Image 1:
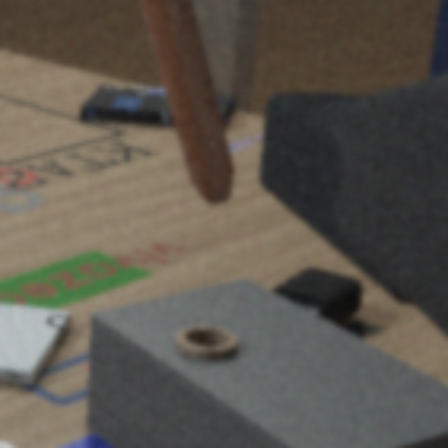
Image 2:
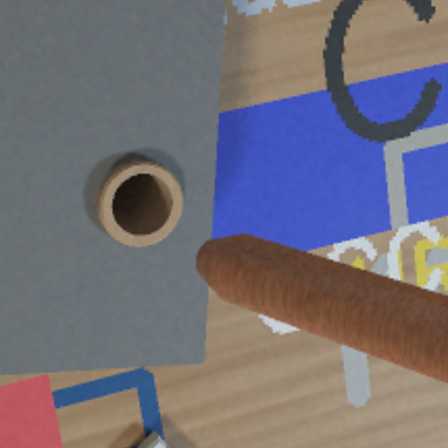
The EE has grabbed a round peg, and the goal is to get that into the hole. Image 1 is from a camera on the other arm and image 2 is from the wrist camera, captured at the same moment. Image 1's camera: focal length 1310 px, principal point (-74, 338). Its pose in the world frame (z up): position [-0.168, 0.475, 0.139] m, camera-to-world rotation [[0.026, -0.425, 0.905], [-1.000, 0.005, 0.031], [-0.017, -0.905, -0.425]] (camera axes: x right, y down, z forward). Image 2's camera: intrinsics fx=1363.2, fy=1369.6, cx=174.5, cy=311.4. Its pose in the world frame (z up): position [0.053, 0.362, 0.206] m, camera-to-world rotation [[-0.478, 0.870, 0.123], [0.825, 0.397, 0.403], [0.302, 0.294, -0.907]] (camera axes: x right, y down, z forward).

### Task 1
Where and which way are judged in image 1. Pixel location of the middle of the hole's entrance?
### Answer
(207, 337)
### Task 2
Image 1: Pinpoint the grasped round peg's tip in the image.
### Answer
(218, 197)
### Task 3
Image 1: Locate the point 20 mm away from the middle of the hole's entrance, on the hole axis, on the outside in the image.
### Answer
(215, 241)
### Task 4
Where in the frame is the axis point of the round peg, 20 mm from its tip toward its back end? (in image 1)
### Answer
(193, 104)
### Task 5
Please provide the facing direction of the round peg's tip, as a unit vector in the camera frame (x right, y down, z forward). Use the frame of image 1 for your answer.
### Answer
[0.34, 0.77, 0.54]
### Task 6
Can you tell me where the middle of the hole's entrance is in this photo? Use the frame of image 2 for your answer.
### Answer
(142, 204)
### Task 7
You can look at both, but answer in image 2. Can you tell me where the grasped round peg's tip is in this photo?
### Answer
(211, 259)
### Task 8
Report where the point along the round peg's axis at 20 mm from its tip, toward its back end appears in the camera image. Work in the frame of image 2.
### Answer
(330, 299)
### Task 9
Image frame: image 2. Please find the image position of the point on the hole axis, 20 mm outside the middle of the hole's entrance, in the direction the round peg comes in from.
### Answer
(187, 240)
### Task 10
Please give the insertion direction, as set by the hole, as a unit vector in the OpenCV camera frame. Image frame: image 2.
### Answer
[-0.30, -0.29, 0.91]
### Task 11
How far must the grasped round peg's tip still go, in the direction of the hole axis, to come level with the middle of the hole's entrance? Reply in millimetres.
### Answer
29 mm
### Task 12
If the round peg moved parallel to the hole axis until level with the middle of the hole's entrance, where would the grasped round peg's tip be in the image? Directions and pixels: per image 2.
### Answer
(143, 204)
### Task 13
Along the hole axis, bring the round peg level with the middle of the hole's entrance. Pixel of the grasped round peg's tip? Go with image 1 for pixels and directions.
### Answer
(206, 337)
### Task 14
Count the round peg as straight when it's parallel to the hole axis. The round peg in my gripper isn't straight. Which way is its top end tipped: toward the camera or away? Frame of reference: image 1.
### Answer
Toward the camera.
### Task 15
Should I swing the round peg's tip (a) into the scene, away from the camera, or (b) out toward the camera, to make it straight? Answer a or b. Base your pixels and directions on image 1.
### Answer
b
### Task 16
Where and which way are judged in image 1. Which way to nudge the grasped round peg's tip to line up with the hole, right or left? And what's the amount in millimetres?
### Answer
0 mm
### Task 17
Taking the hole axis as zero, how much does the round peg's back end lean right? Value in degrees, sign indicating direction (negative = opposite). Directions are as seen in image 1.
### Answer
-16.3
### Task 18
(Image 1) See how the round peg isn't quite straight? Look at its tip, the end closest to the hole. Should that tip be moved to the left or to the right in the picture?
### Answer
Left
